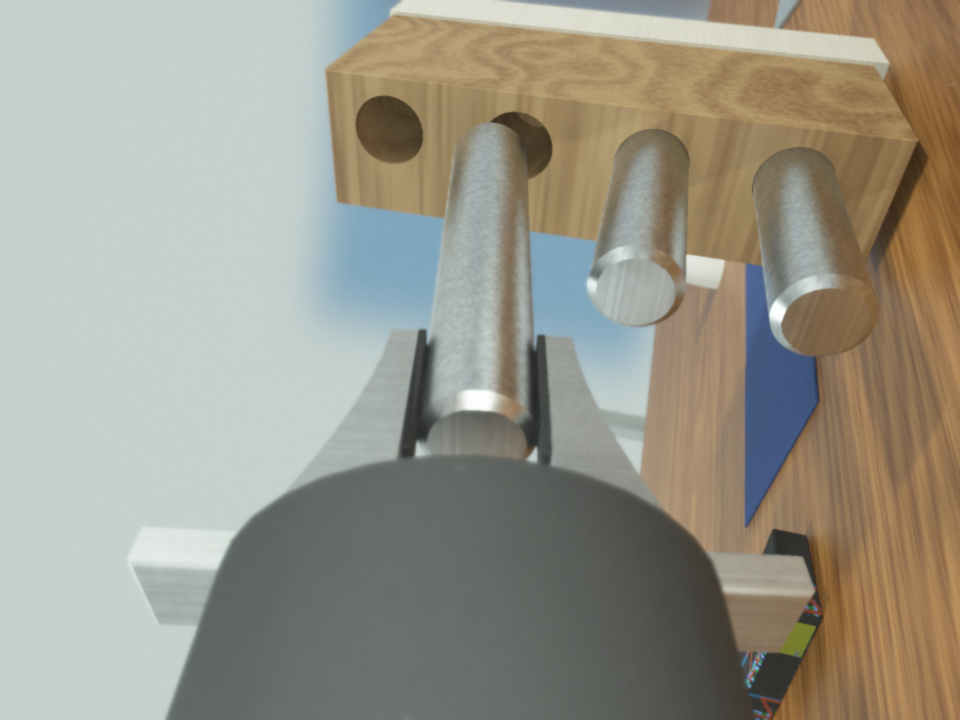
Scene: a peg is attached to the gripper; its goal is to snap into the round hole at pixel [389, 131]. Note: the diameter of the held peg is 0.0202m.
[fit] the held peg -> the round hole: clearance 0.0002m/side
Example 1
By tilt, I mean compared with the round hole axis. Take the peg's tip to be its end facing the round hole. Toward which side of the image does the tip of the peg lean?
Left
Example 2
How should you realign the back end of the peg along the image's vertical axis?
Tilt it up
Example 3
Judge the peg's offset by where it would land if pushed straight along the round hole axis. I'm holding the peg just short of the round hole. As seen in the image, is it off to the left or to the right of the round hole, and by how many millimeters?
To the right, 31.7 mm
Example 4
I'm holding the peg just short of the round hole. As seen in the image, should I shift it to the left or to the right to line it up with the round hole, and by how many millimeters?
To the left, 31.7 mm
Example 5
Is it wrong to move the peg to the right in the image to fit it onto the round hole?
Yes
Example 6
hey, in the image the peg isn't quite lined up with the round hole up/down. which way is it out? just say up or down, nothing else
down
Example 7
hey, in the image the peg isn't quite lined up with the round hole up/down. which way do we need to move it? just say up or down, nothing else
up
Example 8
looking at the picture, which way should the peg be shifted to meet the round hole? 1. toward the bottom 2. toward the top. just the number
2
